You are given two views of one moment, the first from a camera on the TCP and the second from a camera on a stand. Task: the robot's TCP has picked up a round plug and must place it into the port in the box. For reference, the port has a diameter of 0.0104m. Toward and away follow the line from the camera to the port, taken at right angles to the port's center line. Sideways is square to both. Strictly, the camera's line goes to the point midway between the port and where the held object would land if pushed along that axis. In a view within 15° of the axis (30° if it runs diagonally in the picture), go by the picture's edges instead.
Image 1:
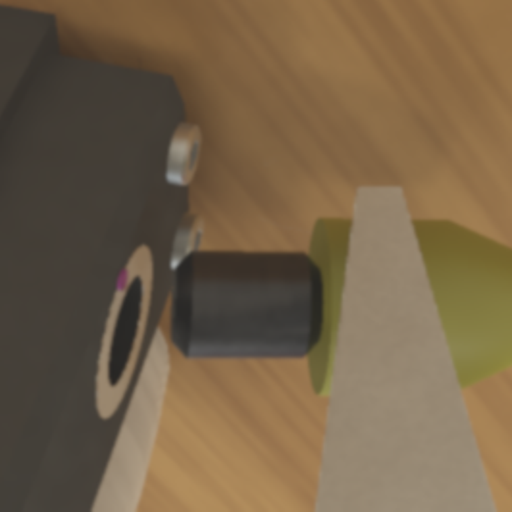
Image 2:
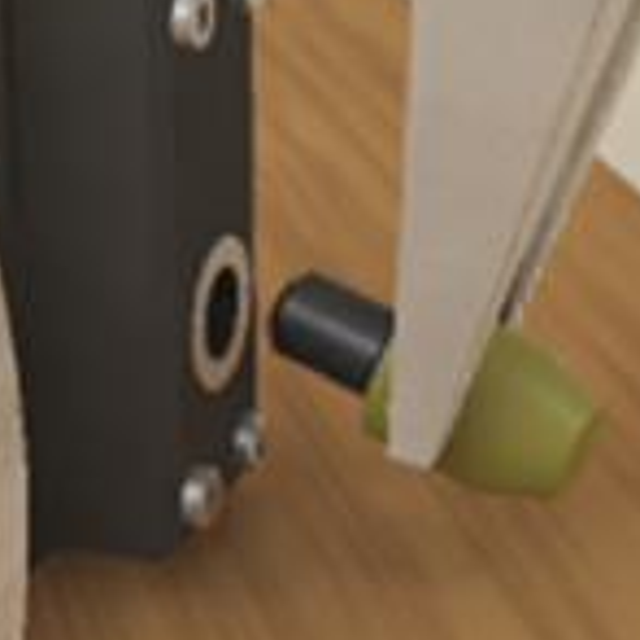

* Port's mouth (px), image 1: (125, 330)
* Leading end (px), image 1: (173, 303)
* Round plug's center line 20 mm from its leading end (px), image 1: (378, 304)
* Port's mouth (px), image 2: (221, 313)
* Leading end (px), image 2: (283, 305)
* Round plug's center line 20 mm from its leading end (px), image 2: (453, 390)
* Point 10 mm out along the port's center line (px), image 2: (313, 325)
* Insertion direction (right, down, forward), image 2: [-0.87, -0.11, 0.48]
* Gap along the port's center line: 4.9 mm
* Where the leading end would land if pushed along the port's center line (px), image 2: (240, 299)
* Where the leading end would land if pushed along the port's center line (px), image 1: (123, 293)
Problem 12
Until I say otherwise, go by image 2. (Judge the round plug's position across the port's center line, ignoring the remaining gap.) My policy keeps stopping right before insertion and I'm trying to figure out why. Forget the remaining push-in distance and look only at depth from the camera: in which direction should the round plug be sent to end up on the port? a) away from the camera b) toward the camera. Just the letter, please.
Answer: b
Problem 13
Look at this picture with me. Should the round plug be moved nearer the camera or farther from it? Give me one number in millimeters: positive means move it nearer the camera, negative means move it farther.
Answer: +5.0 mm
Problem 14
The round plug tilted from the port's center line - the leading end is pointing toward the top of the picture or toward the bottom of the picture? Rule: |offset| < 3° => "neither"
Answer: Up
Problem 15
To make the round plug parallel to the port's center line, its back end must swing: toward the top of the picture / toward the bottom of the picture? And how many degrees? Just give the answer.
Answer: 18° up
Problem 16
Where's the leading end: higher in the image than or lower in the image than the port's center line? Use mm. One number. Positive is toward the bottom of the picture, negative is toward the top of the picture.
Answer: -1.7
